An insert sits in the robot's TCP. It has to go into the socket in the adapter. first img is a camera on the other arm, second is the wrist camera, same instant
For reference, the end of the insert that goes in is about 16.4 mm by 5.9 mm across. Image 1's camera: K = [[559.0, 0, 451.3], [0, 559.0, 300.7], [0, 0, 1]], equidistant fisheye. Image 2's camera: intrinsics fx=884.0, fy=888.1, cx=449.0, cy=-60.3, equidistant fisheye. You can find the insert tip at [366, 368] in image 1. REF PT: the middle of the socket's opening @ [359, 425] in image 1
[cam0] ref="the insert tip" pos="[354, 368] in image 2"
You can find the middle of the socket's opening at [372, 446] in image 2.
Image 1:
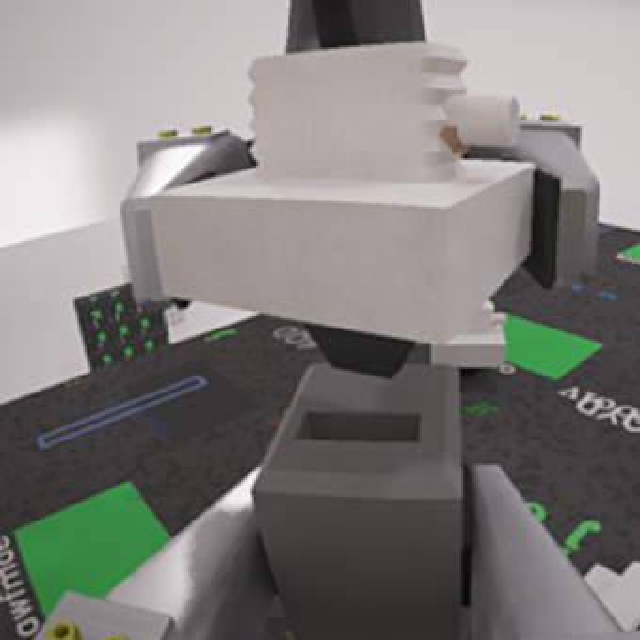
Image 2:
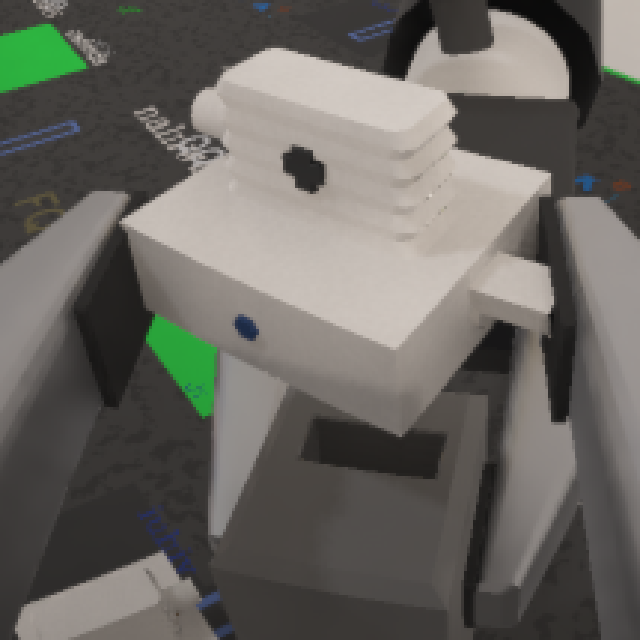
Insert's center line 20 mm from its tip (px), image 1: [357, 228]
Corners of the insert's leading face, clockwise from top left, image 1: [331, 367], [343, 357], [401, 369], [390, 379]
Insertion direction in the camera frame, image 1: [0.00, 0.93, 0.36]
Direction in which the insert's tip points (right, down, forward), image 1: [0.00, 0.93, 0.36]
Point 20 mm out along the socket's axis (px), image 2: [361, 344]
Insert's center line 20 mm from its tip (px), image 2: [343, 251]
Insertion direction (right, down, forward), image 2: [0.01, 0.95, 0.30]
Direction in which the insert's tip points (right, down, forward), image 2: [0.01, 0.95, 0.30]
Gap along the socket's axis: 12 mm
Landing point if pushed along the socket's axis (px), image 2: [361, 426]
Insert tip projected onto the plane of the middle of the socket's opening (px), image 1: [371, 438]
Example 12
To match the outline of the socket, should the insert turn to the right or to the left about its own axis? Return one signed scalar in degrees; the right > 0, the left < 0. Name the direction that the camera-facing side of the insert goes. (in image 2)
21
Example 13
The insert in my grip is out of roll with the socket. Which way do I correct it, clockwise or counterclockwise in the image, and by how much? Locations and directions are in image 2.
Counterclockwise, by 21°.
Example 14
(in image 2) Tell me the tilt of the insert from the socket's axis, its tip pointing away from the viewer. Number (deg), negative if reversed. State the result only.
0
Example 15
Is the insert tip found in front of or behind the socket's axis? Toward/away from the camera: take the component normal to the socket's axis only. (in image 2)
Behind
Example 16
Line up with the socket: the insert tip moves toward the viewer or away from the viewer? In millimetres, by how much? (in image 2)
4 mm toward
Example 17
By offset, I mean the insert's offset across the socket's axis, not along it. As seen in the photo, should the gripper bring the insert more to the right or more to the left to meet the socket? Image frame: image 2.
It should bring it more to the right.
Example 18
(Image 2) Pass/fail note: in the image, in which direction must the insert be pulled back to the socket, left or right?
Right
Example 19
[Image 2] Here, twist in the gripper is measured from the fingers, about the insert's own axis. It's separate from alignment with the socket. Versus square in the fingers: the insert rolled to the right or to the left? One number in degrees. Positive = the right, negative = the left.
-30
